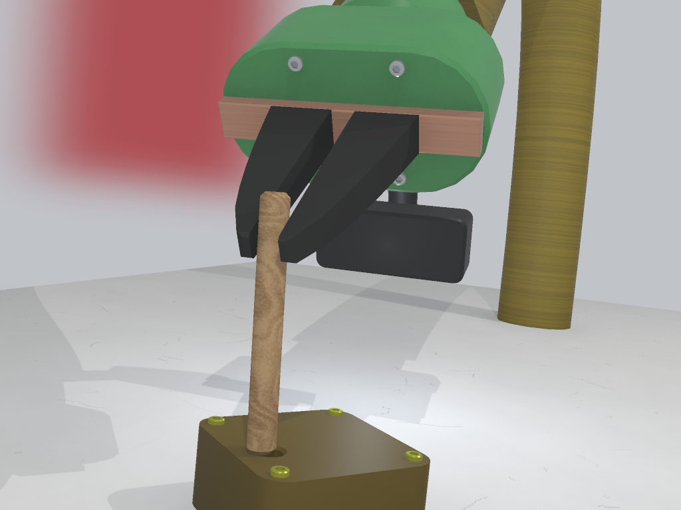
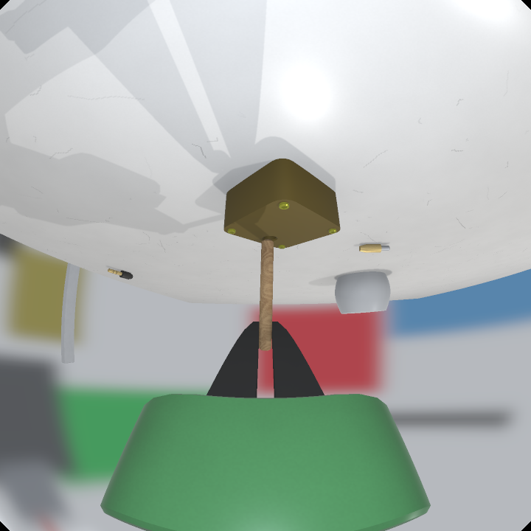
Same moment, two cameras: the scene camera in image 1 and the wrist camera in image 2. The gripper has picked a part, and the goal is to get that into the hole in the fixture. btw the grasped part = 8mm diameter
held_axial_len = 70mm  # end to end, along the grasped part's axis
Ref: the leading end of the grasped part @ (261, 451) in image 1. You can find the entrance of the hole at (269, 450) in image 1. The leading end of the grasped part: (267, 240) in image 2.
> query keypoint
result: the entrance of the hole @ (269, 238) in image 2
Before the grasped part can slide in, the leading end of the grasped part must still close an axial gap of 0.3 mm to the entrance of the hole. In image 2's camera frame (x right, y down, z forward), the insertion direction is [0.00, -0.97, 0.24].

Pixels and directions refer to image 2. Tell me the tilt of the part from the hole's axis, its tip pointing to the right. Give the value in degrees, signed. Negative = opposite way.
1
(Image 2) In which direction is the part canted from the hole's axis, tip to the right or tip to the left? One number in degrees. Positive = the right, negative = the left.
1
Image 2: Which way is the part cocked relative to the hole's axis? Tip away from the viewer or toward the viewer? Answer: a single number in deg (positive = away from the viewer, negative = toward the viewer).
-2
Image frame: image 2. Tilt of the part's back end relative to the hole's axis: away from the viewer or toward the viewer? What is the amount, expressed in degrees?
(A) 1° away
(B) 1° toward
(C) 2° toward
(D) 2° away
D
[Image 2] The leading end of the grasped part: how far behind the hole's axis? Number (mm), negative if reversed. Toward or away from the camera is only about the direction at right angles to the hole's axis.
2.3
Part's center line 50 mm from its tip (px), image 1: (271, 266)
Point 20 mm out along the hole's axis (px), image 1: (275, 378)
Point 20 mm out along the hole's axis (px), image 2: (270, 269)
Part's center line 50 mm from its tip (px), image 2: (265, 318)
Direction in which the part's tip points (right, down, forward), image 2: [0.02, -0.98, 0.20]
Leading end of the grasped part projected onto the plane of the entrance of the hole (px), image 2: (267, 239)
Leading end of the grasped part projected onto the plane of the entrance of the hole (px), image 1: (260, 452)
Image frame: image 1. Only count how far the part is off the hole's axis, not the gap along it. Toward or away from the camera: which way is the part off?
Toward the camera
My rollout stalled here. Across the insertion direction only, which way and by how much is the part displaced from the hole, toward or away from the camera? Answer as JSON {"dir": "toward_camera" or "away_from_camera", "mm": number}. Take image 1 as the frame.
{"dir": "toward_camera", "mm": 1.7}
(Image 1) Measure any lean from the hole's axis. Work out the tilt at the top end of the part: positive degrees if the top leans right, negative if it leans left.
-2°
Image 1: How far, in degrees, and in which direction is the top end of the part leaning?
2° to the left
